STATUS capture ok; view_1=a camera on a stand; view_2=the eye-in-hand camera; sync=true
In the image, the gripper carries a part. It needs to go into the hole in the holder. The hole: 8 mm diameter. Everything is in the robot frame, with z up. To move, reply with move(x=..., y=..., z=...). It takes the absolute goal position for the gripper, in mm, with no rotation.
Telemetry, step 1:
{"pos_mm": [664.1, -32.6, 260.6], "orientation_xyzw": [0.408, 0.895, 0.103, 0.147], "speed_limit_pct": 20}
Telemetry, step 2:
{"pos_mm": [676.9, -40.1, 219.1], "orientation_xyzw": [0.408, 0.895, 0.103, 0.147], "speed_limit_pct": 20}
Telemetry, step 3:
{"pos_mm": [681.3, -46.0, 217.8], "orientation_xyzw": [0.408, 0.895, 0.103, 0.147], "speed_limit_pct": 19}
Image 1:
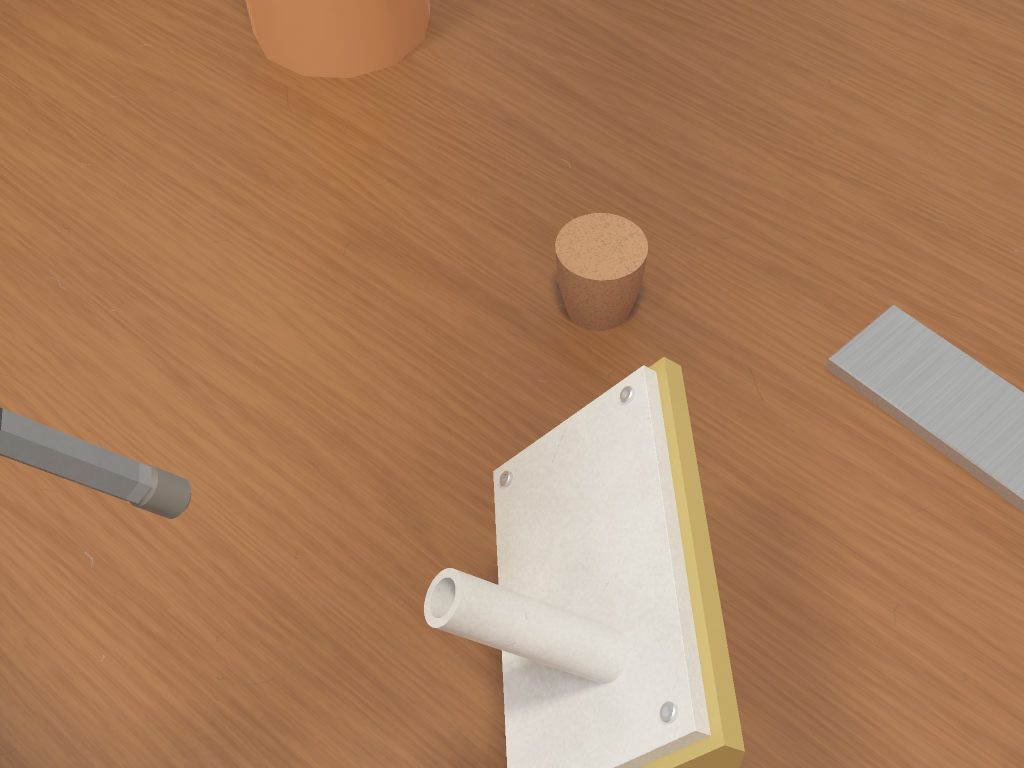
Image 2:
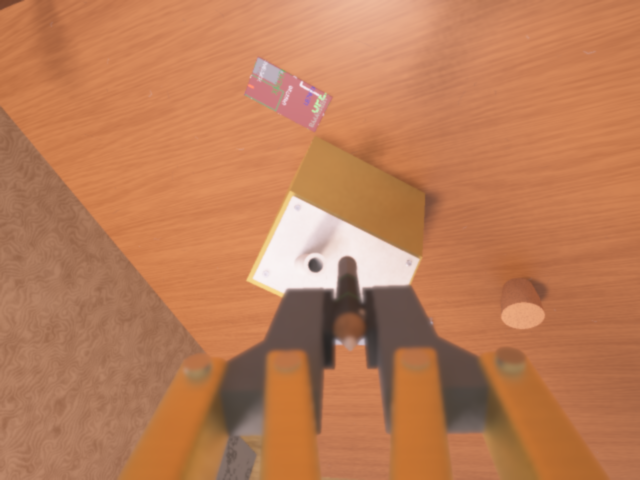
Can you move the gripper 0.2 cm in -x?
move(x=679.3, y=-46.0, z=217.8)
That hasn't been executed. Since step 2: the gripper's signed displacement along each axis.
[4.4, -5.9, -1.3]
